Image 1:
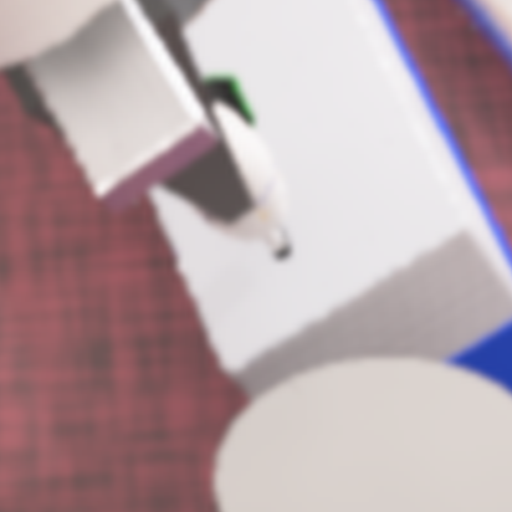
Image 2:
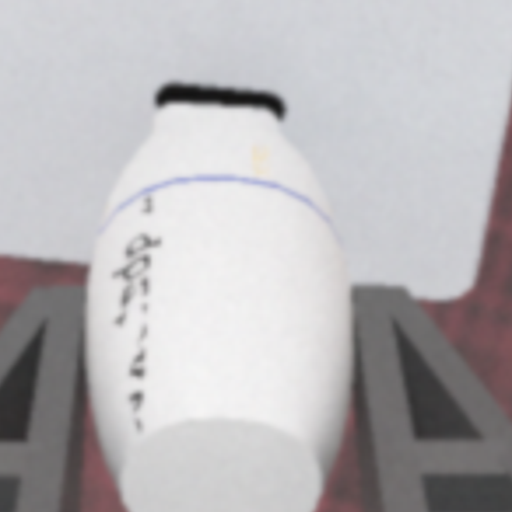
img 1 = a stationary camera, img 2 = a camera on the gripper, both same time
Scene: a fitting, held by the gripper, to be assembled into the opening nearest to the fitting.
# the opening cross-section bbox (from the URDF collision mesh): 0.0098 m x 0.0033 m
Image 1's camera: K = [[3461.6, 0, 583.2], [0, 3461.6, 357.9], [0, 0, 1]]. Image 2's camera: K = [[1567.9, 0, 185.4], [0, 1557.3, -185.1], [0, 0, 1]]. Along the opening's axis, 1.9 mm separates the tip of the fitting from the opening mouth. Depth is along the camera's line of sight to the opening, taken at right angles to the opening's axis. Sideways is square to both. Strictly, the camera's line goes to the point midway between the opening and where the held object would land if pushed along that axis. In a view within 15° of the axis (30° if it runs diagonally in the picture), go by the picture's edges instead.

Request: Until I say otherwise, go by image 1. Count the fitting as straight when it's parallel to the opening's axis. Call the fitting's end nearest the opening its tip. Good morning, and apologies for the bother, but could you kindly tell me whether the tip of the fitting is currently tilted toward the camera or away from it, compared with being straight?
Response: Away

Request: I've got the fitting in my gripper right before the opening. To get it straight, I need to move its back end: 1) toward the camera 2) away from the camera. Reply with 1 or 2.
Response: 2

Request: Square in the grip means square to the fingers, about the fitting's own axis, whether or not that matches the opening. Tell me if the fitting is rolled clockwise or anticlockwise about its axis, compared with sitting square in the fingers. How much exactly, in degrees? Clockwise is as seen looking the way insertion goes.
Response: 4.7° clockwise

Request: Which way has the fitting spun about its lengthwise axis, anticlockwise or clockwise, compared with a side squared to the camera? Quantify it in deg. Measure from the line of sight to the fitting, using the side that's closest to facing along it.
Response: Hard to tell from this view: probably between 15.0° clockwise and 18.0° anticlockwise. I'd look again from closer, or from another side.
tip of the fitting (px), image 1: [272, 233]
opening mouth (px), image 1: [278, 240]
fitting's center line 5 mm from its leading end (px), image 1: [259, 217]
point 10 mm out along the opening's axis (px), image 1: [249, 205]
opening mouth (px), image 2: [220, 104]
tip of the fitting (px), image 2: [216, 120]
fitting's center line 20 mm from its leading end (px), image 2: [219, 323]
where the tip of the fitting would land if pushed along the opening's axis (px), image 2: [218, 104]
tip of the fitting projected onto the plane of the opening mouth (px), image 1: [277, 240]

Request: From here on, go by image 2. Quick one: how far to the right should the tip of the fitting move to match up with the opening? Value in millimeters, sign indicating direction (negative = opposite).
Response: 0.1
